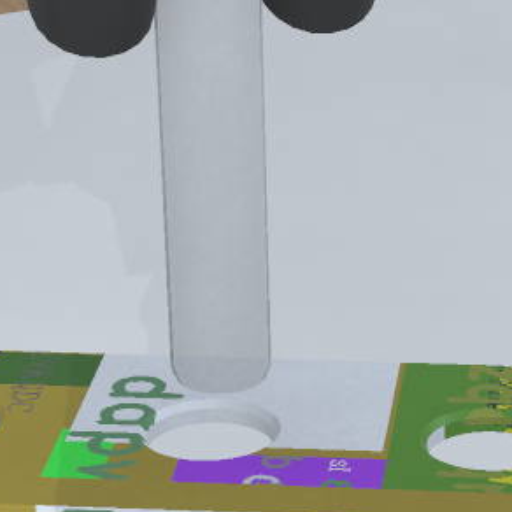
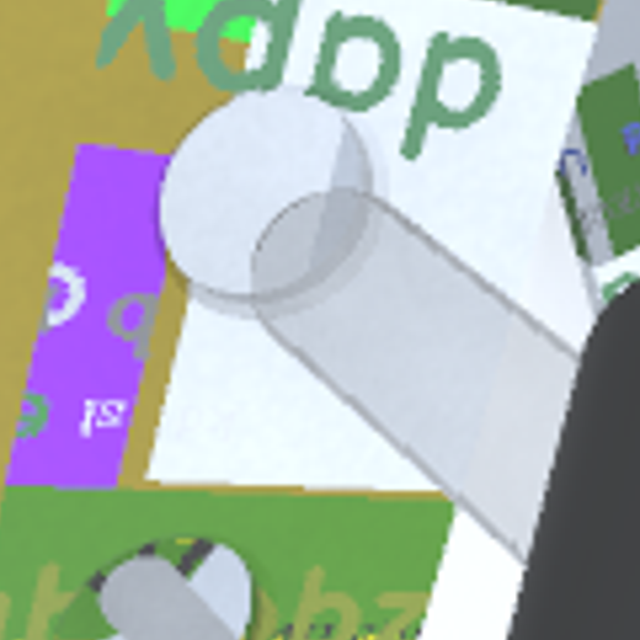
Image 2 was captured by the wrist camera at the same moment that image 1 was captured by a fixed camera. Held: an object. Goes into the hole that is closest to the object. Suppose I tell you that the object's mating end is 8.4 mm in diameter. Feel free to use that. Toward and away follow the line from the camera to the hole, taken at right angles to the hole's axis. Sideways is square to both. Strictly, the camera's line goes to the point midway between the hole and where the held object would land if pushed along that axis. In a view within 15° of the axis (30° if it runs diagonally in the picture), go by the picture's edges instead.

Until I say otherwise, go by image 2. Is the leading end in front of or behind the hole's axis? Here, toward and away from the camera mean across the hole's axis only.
Behind
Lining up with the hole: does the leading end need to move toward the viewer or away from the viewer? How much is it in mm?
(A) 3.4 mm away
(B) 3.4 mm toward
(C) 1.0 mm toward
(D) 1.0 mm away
C
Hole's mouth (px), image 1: (209, 429)
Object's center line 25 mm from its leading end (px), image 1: (210, 82)
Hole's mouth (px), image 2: (275, 204)
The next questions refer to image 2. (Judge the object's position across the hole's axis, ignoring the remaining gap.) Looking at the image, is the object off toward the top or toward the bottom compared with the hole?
It's off toward the bottom of the image.
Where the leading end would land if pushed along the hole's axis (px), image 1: (223, 426)
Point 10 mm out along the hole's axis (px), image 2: (373, 287)
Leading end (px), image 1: (221, 375)
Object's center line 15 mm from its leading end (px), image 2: (486, 401)
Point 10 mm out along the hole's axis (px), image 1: (204, 318)
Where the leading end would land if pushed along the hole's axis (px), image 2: (280, 227)
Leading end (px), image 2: (325, 265)
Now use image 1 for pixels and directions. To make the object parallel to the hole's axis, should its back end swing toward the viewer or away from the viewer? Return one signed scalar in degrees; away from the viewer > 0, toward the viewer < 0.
0
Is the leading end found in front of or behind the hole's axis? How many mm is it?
Behind, 0.3 mm
